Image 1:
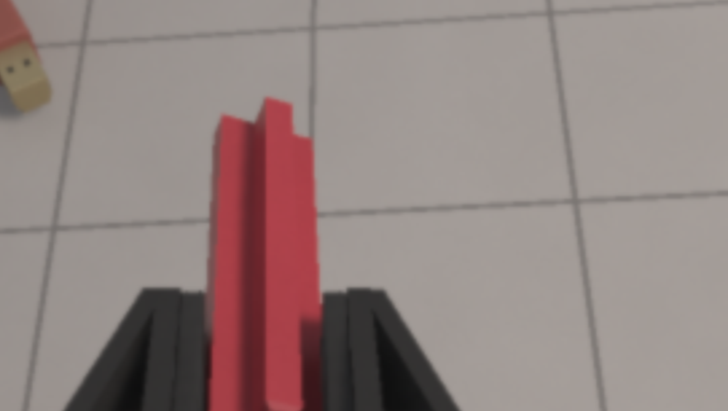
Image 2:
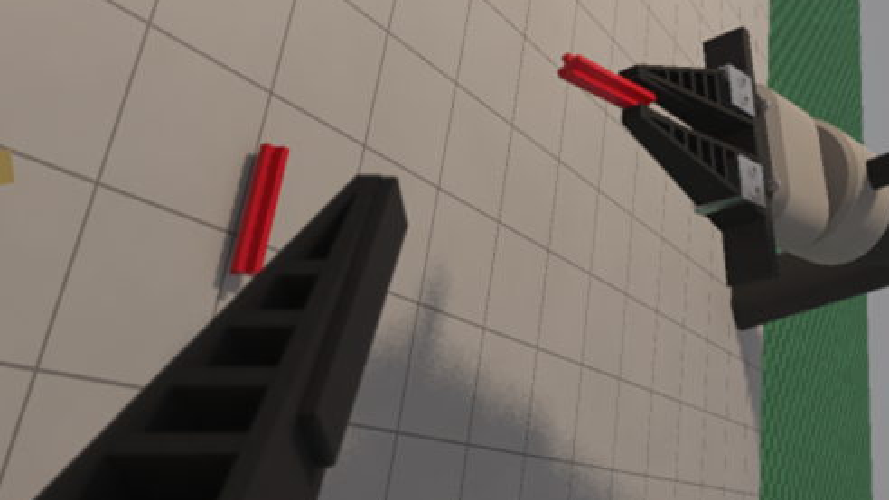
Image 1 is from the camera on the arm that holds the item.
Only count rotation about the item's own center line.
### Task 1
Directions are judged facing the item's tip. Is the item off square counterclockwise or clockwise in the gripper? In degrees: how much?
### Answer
Counterclockwise, 19 degrees

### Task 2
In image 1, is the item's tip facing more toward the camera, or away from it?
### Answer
Away

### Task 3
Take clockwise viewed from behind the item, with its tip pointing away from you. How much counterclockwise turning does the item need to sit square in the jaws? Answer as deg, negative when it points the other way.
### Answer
+19

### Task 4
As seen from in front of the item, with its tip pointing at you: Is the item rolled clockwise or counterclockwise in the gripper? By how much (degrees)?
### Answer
Counterclockwise, 19 degrees
